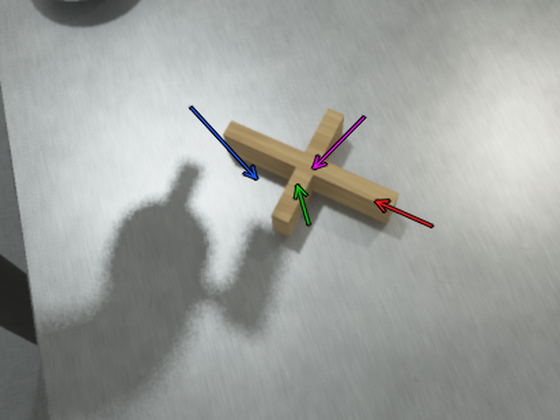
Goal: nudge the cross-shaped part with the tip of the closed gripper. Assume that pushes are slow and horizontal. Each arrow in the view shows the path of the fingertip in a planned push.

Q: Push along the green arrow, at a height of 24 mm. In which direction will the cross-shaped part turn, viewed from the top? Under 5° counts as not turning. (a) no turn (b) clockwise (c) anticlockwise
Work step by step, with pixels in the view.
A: The push goes from [308, 224] to [297, 186].
In the view, it goes mostly up.
The center of mass is at [308, 171].
The push's line passes left of the center of mass.
Pushing up, left of the center of mass, turns it clockwise.
Answer: b
